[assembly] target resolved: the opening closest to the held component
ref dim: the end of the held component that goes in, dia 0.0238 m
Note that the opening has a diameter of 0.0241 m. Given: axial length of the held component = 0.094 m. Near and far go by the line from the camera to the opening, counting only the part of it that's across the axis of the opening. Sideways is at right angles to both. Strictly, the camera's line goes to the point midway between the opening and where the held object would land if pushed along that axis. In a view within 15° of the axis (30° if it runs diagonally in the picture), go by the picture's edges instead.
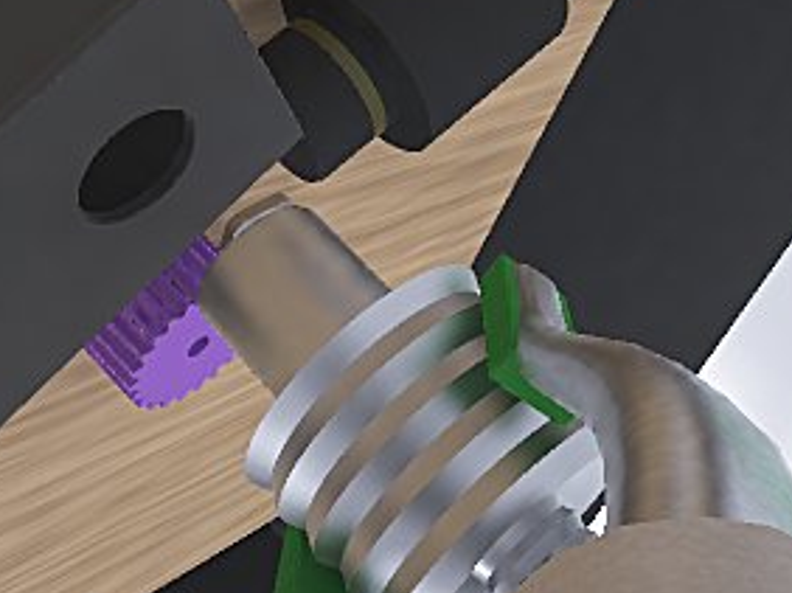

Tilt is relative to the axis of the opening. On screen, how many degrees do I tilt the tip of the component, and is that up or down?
3°, down

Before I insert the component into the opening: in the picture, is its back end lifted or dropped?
Dropped

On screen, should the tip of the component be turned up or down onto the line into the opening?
down

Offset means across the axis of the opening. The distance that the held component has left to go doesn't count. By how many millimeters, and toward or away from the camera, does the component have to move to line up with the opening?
7 mm away from the camera.

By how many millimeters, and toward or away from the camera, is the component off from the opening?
7 mm toward the camera.

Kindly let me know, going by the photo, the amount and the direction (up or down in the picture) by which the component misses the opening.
Up, 2 mm

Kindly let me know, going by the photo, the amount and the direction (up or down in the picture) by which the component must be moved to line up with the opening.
Down, 2 mm

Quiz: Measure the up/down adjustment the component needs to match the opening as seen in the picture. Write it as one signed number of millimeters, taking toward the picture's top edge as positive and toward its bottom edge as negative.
-2 mm
